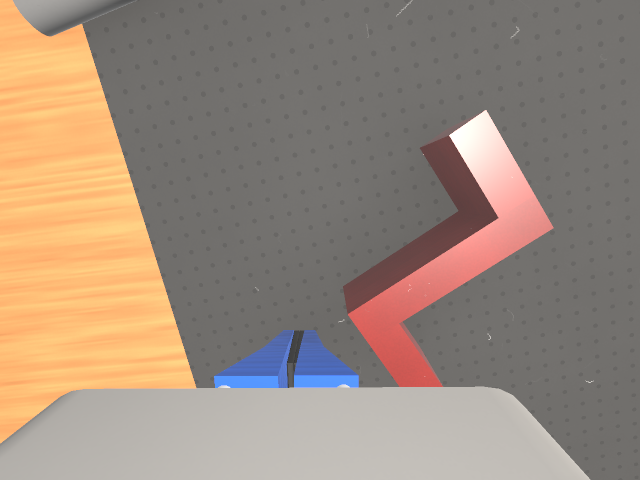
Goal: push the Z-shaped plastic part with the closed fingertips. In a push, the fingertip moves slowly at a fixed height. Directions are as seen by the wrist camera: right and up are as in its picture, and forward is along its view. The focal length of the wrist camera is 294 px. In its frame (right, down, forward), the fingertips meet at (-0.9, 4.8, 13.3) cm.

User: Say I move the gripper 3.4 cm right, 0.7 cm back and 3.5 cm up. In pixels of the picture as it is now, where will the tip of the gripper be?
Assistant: (377, 270)

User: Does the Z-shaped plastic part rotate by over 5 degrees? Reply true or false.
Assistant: true

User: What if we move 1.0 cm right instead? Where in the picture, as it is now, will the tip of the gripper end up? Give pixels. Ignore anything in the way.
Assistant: (322, 345)
